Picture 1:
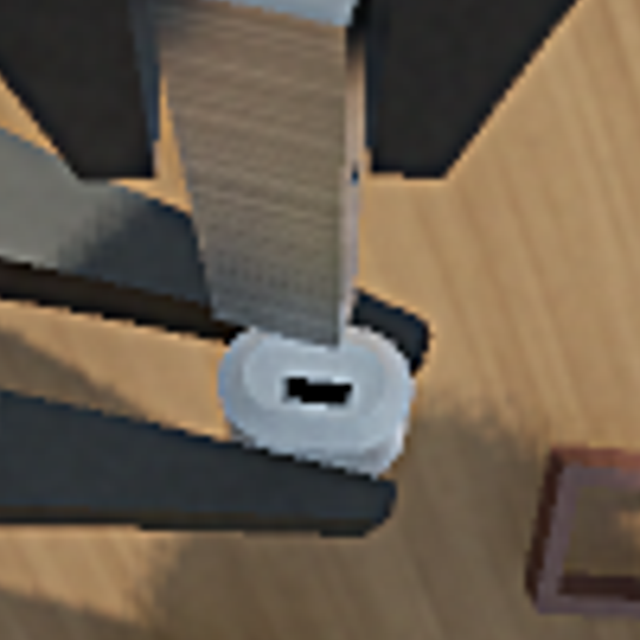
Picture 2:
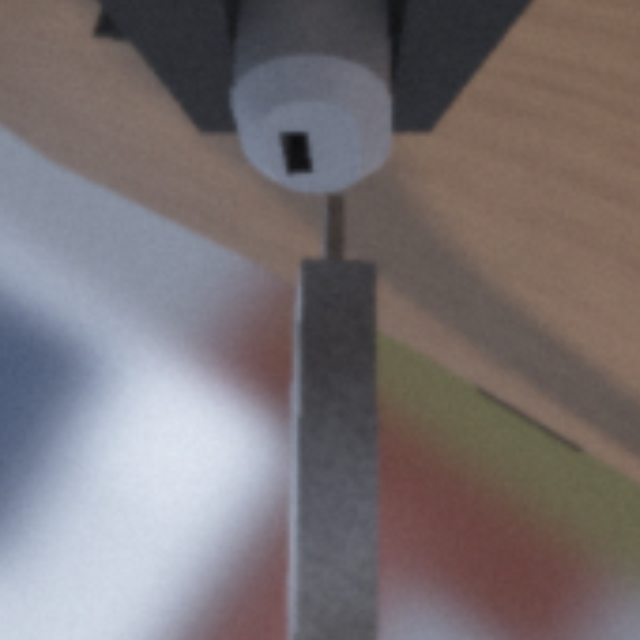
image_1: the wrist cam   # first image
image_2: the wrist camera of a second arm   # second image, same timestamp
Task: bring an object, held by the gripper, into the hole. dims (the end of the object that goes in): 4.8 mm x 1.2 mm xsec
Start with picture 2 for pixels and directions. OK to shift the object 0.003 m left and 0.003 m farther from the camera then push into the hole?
No. Turn the object 8° counterclockwise, as seen from its rear end. Then make that move, and guide it straight in.
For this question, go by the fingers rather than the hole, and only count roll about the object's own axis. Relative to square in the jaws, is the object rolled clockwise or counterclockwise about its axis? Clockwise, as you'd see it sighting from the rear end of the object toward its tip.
clockwise
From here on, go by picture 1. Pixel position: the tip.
(287, 332)
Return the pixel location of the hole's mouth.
(317, 392)
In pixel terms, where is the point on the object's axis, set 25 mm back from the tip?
(278, 225)
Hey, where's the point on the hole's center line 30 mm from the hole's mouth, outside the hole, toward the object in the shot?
(314, 279)
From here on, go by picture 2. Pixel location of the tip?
(332, 211)
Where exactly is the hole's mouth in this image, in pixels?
(296, 153)
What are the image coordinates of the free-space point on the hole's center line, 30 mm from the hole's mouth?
(287, 539)
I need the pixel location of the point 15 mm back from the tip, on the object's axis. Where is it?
(331, 410)
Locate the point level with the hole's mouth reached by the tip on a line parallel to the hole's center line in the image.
(333, 131)
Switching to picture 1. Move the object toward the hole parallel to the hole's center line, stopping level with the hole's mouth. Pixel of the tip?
(289, 356)
